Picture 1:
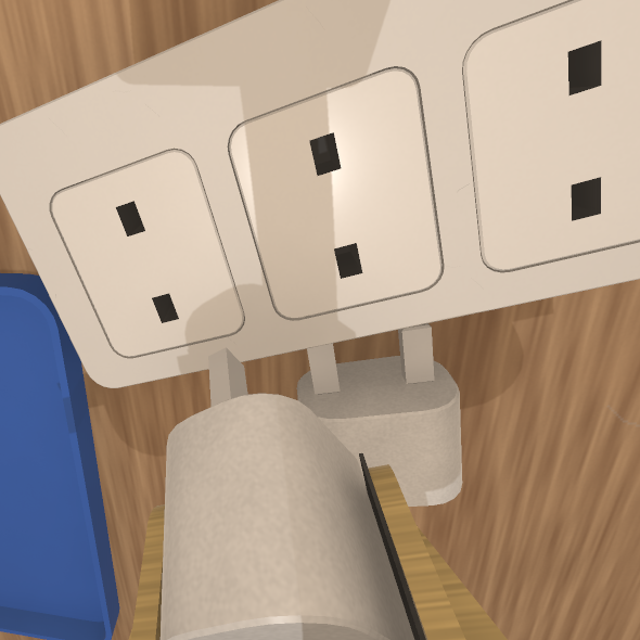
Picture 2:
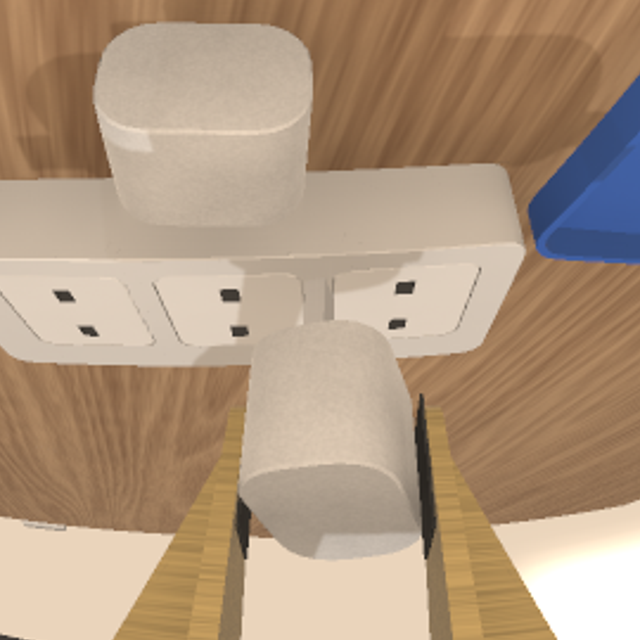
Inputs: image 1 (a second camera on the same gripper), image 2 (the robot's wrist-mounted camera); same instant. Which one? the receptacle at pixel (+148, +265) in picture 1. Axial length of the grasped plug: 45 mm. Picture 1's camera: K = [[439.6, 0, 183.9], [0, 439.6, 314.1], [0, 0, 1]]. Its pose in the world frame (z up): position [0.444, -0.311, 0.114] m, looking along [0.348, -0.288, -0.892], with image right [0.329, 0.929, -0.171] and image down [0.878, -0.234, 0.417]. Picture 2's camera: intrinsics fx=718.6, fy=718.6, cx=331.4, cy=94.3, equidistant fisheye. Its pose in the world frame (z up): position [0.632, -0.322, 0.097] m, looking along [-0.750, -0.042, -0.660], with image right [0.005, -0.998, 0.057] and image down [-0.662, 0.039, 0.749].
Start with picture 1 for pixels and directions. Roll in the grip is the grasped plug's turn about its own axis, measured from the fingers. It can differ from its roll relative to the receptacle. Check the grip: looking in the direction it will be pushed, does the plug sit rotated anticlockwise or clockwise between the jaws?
It sits rotated anticlockwise between the jaws.
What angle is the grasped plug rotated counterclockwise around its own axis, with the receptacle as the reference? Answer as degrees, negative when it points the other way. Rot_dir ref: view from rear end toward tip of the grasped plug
16
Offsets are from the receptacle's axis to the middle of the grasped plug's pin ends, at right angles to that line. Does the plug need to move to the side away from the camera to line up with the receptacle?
No
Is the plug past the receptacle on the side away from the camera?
Yes
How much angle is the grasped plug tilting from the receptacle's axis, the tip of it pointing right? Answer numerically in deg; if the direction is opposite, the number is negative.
-13
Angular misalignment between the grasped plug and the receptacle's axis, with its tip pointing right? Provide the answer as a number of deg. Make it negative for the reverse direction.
-13
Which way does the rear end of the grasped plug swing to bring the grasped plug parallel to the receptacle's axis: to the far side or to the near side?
Near side
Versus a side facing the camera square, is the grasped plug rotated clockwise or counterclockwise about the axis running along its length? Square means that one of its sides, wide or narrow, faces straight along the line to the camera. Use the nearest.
Counterclockwise
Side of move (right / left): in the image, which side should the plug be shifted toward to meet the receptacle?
Left
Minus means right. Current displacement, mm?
-30.0 mm
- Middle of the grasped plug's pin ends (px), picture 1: (255, 388)
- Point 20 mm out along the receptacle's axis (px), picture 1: (122, 299)
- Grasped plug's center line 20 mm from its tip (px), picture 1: (270, 480)
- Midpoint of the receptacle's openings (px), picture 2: (400, 307)
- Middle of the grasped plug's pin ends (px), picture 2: (335, 323)
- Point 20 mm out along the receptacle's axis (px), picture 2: (409, 381)
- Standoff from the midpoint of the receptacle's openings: 15.2 mm
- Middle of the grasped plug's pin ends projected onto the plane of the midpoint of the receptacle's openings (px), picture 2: (331, 259)
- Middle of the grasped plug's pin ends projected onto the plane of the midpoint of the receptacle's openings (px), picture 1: (257, 351)
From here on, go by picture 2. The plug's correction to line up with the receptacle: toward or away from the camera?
Away
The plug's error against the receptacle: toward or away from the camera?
Toward
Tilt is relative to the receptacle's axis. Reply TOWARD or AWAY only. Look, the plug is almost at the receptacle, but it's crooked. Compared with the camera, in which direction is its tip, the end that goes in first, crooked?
AWAY
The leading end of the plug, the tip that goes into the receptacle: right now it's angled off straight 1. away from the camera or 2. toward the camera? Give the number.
1
